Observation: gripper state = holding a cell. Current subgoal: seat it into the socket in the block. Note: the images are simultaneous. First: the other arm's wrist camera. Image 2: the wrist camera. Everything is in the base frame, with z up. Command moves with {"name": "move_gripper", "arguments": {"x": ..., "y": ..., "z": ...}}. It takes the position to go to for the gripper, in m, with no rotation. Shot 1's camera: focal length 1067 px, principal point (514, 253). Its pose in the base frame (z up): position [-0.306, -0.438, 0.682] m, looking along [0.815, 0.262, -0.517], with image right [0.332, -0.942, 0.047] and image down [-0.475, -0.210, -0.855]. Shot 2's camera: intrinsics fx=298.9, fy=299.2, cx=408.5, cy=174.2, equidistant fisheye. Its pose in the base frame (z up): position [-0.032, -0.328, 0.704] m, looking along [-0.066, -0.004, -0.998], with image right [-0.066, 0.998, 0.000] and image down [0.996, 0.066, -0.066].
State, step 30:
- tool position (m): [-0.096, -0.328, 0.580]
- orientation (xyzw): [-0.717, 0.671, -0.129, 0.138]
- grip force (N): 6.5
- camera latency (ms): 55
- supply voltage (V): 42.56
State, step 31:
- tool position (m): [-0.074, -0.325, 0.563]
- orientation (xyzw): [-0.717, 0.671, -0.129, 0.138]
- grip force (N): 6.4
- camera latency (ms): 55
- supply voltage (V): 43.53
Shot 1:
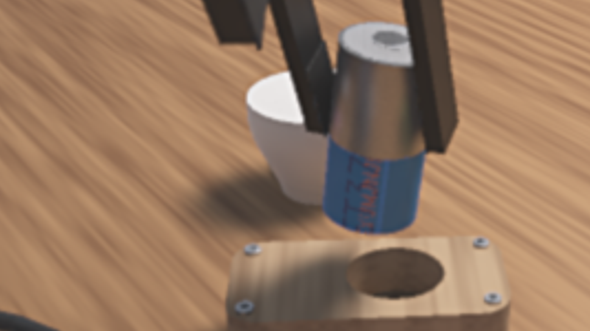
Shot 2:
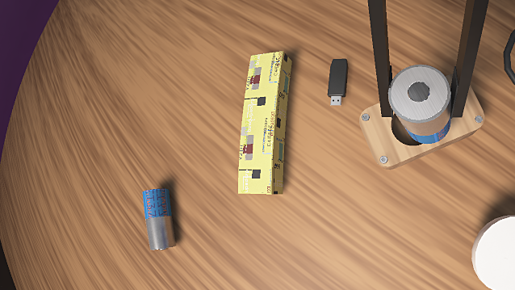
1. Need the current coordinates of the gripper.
[-0.074, -0.325, 0.563]
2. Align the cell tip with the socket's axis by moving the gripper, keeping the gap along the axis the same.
{"name": "move_gripper", "arguments": {"x": -0.076, "y": -0.334, "z": 0.563}}
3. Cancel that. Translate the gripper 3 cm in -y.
{"name": "move_gripper", "arguments": {"x": -0.074, "y": -0.355, "z": 0.563}}
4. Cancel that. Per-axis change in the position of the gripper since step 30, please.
[0.022, 0.003, -0.017]
